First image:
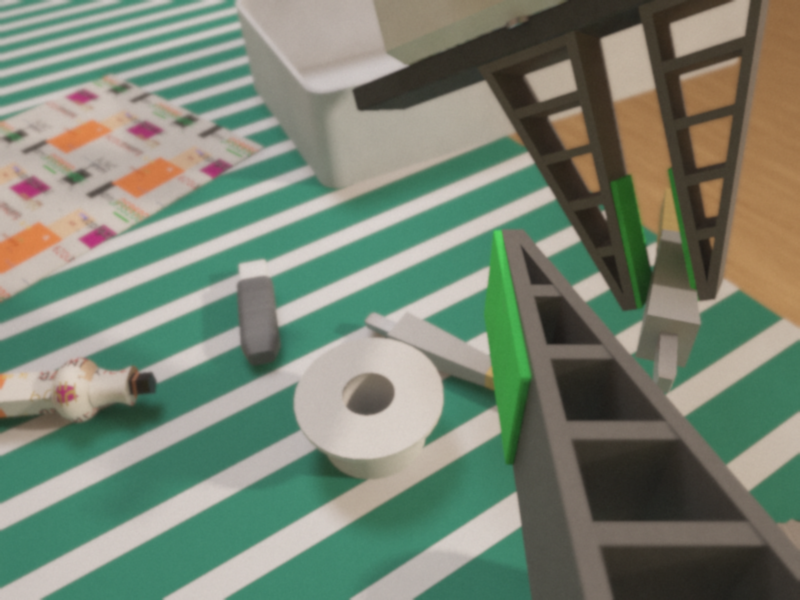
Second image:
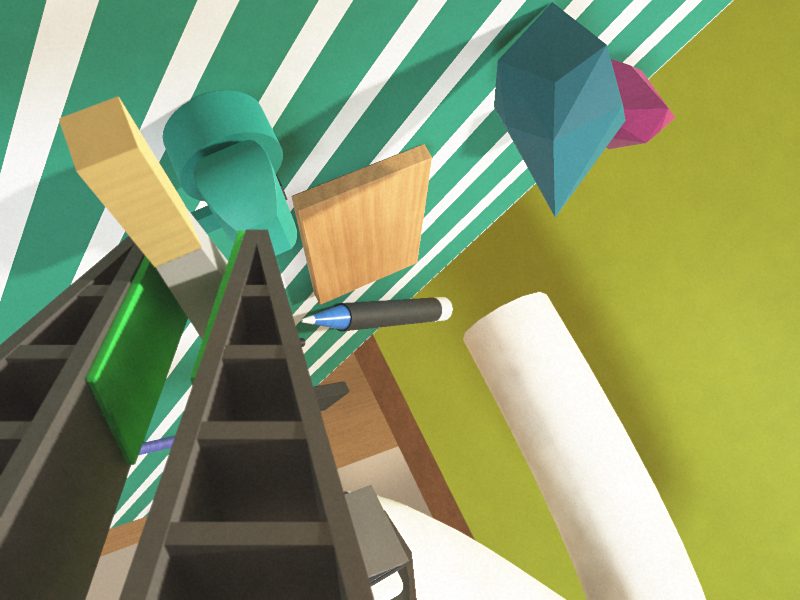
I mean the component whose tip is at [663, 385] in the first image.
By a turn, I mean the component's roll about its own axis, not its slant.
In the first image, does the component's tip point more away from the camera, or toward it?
Toward
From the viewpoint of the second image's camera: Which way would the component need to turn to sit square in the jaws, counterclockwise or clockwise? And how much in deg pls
26.0 degrees clockwise
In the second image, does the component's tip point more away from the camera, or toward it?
Away
